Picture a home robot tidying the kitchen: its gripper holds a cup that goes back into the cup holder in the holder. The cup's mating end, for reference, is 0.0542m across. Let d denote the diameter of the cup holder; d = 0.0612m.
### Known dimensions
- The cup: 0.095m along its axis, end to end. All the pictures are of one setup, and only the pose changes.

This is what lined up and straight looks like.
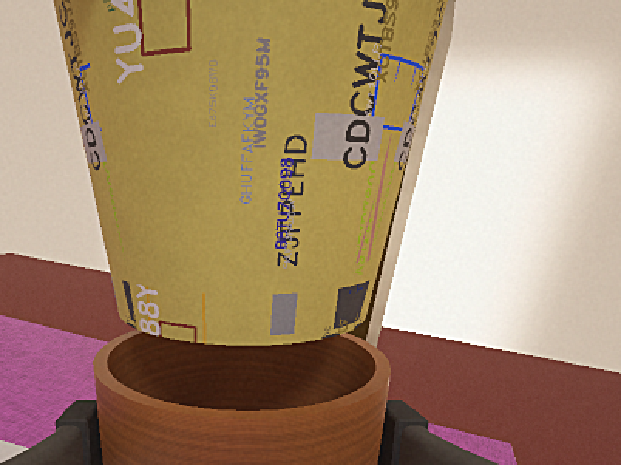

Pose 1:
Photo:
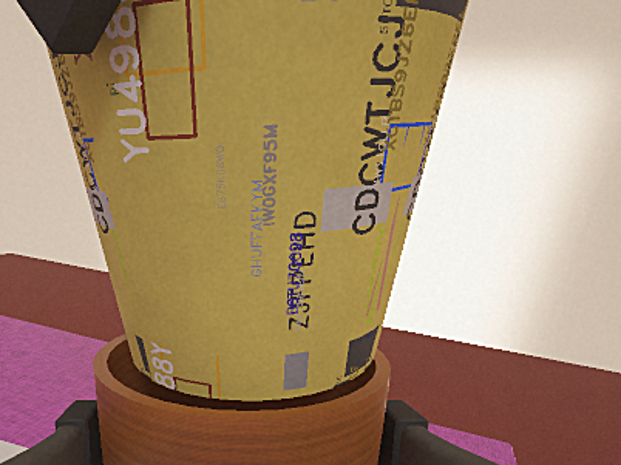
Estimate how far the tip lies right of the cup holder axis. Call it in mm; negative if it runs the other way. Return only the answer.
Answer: 3

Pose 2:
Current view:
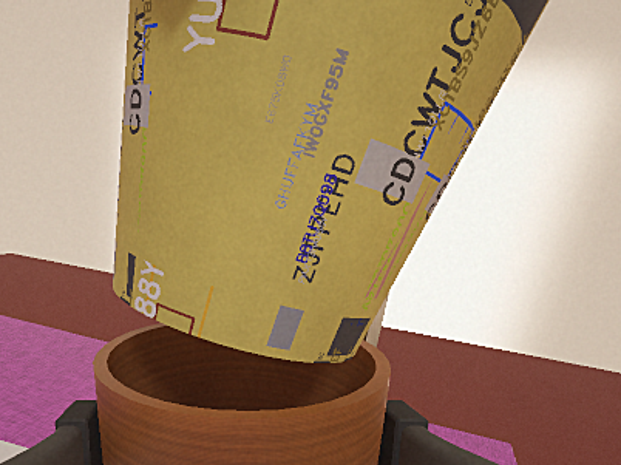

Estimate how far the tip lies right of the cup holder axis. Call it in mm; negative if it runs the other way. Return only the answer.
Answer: -1

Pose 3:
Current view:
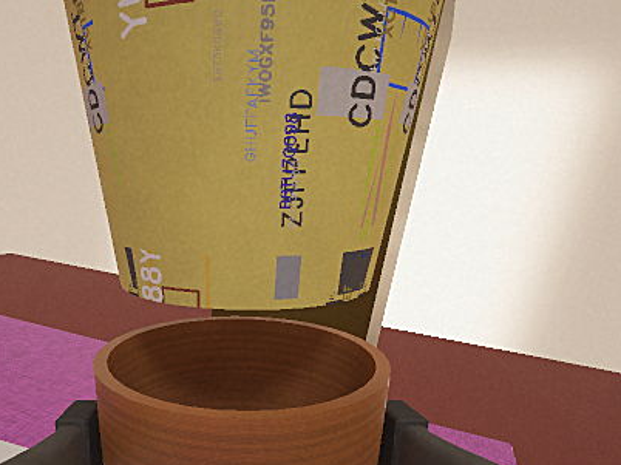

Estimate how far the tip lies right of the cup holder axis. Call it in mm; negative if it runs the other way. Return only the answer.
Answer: 0
